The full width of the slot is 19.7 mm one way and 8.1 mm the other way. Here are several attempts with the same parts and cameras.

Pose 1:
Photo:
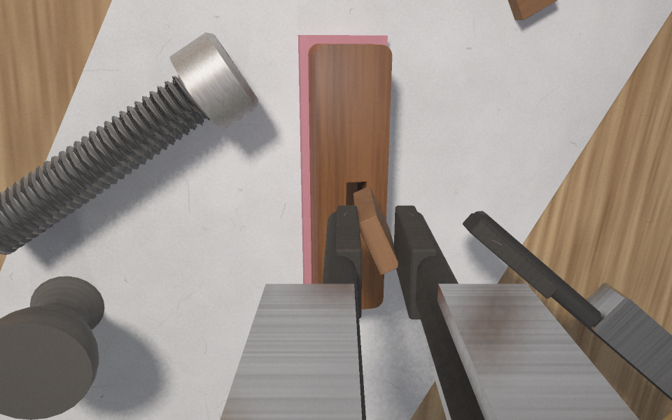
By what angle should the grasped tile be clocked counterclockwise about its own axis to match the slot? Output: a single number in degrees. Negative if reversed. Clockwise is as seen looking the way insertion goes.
-25

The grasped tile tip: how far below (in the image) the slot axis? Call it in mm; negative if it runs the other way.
-2.7

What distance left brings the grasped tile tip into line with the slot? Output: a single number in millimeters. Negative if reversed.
+2.3

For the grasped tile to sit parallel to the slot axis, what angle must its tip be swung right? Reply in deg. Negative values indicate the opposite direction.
-12

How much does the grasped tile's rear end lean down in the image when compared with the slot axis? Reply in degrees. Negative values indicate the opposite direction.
-3

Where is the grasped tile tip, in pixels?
(371, 210)

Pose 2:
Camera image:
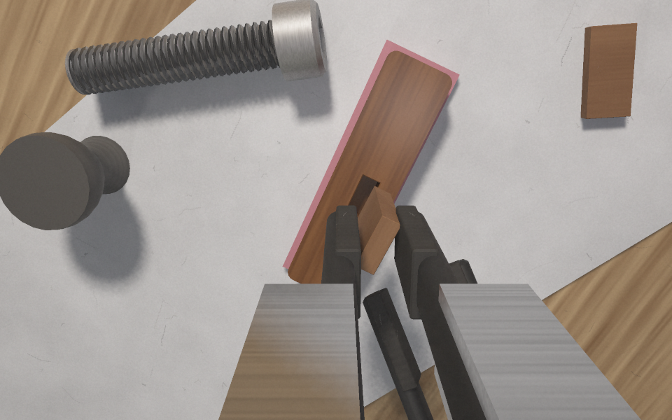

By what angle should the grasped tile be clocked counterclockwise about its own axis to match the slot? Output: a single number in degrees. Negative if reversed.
+2

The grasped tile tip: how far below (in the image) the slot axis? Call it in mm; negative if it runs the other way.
-2.6

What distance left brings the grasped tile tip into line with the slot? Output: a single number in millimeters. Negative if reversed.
+4.2

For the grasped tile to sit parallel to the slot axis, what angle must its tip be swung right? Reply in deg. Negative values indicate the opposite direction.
+4

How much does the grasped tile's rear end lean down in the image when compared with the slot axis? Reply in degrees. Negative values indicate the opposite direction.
+2

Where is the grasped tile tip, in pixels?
(371, 210)

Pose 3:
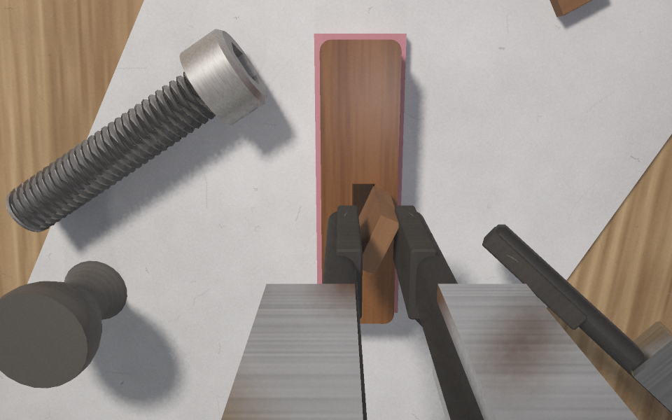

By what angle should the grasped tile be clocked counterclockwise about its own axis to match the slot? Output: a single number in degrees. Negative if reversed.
+24

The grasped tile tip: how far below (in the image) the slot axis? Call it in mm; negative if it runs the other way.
-0.4

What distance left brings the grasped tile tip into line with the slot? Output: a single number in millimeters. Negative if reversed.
+2.8

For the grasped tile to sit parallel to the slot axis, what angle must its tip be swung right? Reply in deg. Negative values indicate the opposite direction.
+1

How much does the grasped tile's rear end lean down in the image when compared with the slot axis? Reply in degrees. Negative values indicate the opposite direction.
+1

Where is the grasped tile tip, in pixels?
(371, 210)

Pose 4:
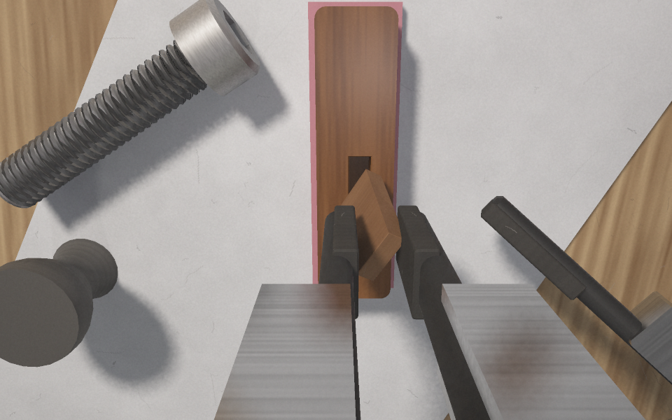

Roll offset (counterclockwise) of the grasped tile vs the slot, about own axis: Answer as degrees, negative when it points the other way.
-30

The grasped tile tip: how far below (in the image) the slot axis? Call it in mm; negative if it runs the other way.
+2.2

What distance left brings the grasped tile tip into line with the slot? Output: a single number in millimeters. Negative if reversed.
0.0

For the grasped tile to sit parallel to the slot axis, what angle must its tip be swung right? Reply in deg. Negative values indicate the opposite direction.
+8

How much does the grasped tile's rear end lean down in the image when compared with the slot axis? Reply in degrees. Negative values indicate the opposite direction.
+19

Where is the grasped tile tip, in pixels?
(360, 191)

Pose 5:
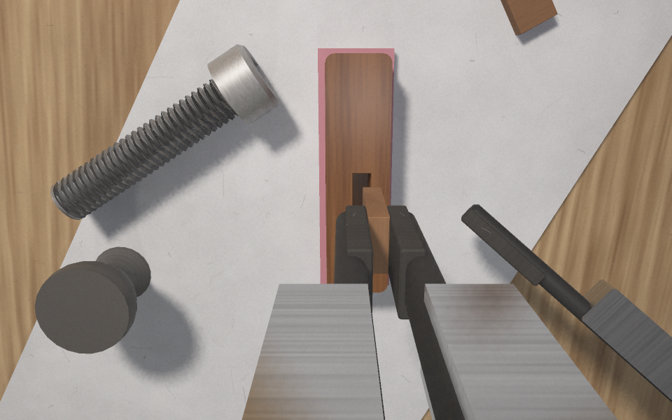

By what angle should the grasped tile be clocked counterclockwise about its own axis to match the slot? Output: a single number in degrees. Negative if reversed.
0

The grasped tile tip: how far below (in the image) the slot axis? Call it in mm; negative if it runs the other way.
-2.7

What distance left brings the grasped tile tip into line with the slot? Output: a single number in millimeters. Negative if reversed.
+0.2

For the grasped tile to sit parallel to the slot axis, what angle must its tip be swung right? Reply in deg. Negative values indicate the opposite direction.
-2

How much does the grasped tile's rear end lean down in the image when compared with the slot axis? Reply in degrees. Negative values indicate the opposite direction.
+3

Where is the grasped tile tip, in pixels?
(371, 210)

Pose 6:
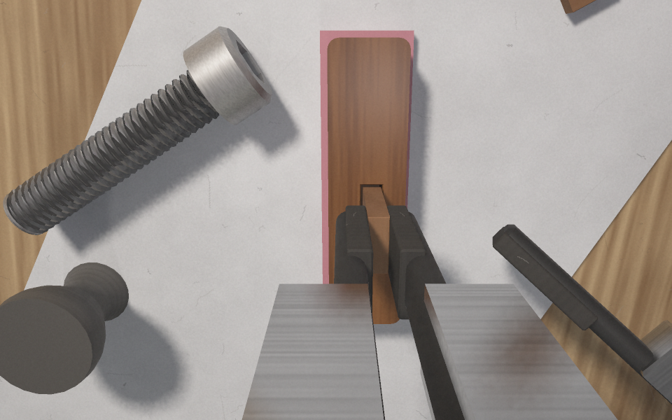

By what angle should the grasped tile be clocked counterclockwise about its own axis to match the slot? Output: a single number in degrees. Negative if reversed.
0

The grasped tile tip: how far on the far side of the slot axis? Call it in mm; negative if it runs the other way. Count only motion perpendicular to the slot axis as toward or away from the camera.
0.0

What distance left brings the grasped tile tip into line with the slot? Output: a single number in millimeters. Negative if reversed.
0.0

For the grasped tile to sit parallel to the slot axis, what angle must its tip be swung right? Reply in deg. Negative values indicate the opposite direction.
0

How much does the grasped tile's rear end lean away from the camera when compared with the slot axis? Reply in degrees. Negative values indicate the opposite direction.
0

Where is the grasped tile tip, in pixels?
(371, 210)

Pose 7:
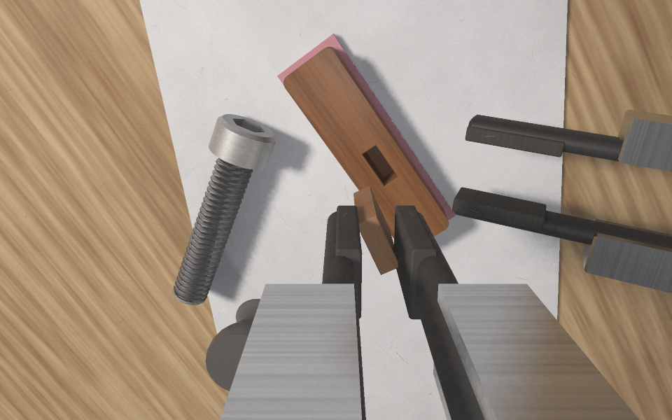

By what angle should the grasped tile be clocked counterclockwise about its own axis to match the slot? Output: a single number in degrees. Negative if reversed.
+10

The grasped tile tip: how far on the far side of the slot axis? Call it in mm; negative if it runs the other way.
-1.4

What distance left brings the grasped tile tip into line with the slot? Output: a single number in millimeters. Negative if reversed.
-4.2

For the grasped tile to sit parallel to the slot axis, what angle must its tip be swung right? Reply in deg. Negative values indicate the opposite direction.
+3

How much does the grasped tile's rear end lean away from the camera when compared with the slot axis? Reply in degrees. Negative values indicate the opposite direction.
-4

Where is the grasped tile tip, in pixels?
(371, 210)

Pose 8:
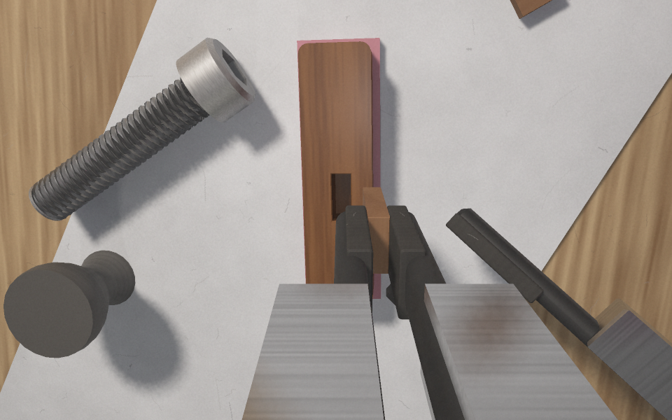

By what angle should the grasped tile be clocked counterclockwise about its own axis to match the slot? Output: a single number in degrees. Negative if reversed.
+1

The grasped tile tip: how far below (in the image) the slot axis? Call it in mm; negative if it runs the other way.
+1.2

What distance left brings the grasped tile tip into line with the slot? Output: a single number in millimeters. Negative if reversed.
+13.1

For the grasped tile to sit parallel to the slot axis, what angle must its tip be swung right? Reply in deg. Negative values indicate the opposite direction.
+5

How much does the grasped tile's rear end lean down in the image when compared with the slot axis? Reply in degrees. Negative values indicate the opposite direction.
+5

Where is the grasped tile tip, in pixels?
(371, 210)
